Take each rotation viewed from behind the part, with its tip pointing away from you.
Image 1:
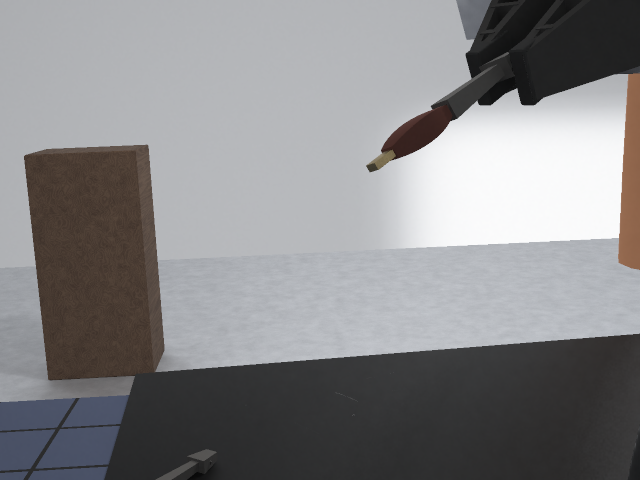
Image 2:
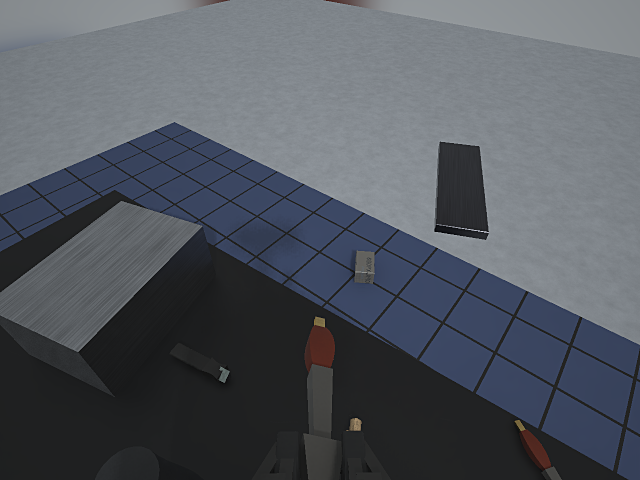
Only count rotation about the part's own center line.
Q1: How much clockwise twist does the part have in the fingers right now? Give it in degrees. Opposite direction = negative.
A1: 16
